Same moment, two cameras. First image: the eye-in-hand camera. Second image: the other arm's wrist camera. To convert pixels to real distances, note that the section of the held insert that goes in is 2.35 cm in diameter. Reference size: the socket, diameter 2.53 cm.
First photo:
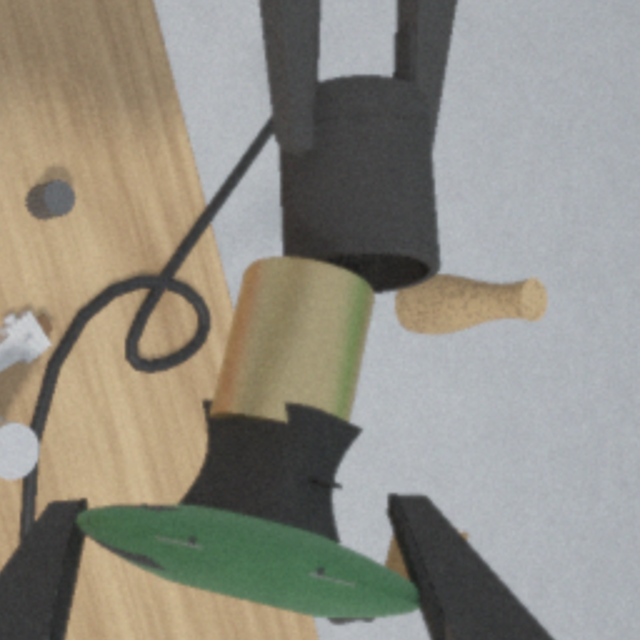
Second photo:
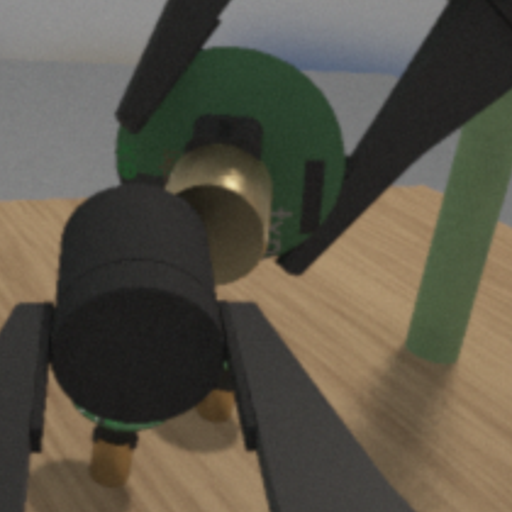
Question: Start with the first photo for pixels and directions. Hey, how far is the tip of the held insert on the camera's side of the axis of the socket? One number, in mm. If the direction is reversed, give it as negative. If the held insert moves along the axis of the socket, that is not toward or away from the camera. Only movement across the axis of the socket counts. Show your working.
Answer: The first photo: tip at [309, 281], socket at [361, 275]
The second photo: tip at [208, 236], socket at [133, 246]
Let g be the gap along the axis, d the offset away from the first photo's camera, and s the offset to the right in the first photo
s ≈ -9.3 mm
In the first photo it looks 0.6 mm out along the axis: 0.96 g + 0.29 d + 0.01 s = 0.6
In the second photo it looks 15.2 mm across the axis (right is positive): -0.82 d - 0.57 s = 15.2
Solving: g = 4.4 mm, d = -12.1 mm
So: +12.1
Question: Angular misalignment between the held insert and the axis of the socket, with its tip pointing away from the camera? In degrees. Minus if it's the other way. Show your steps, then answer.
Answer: If it were straight, the held insert would be seen about 74° from end-on
It's seen about 71° from end-on
Its tail end leans 74 - 71 = 3° nearer to the camera, so its tip points further from the camera
So: +3
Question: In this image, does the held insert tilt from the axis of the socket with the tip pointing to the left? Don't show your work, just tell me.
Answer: no
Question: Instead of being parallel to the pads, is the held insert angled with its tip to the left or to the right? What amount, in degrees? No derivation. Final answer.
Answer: 14° right
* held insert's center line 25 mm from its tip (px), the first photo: [279, 417]
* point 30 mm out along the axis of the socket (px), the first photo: [370, 433]
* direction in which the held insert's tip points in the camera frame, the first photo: [0.23, -0.94, 0.24]
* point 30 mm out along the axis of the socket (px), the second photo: [131, 173]
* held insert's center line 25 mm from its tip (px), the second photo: [219, 192]
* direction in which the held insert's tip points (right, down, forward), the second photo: [-0.20, 0.30, -0.93]
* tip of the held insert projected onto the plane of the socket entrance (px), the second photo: [210, 247]
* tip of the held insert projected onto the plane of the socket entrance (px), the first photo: [308, 258]
